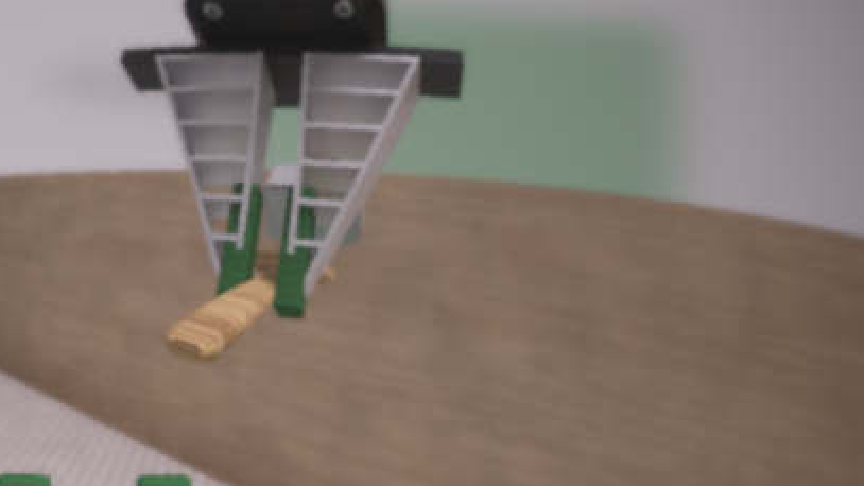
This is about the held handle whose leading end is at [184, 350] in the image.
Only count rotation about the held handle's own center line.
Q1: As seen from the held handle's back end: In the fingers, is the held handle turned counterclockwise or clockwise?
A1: Counterclockwise
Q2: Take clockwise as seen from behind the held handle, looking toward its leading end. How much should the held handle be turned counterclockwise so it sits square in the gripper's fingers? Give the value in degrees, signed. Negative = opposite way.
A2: -11
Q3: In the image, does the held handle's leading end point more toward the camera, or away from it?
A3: Toward
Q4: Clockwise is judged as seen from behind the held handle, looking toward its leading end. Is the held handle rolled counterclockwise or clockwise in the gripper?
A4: Counterclockwise
